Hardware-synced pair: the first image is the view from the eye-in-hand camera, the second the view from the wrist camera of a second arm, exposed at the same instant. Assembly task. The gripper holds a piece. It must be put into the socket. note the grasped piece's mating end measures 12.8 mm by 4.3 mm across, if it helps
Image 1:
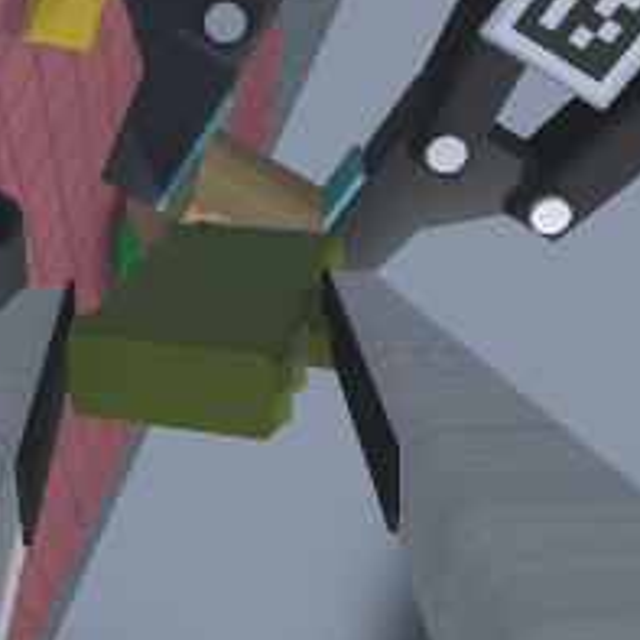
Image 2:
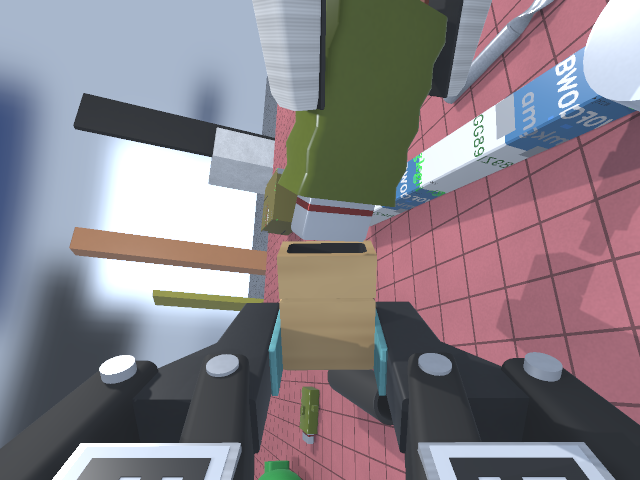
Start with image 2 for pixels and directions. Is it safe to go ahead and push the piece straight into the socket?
No. Tilt the piece's back end 14 degrees to the left, pivoting on its tip. Twist it 33 degrees clockwise, as seen from its back end. Shift the piece 6.0 mm further from the camera. Then guide it straight in.
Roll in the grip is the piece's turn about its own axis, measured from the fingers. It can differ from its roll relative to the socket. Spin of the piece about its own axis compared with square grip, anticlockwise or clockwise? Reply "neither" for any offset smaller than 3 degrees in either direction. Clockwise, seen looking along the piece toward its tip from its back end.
neither
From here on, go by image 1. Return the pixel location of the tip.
[265, 242]
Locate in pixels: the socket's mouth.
[240, 267]
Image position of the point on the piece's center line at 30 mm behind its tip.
[187, 358]
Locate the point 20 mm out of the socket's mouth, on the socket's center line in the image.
[233, 364]
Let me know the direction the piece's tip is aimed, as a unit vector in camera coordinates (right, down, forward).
[0.31, -0.39, 0.87]
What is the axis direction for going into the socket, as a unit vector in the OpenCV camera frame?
[0.10, -0.52, 0.85]
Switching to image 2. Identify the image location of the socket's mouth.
[326, 248]
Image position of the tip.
[328, 236]
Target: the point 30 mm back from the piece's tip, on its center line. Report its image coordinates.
[378, 40]
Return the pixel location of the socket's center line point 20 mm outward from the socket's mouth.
[325, 136]
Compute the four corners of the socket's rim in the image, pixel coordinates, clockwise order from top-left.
[289, 243], [364, 242], [367, 252], [285, 253]
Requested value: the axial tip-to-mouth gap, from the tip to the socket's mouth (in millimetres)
4.0 mm
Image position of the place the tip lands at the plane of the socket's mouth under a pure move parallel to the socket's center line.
[328, 258]
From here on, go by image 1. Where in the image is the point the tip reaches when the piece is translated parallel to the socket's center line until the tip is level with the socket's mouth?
[266, 225]
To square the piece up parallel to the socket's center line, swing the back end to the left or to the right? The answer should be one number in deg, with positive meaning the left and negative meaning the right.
-12
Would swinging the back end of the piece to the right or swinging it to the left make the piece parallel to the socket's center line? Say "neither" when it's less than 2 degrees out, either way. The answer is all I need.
Right
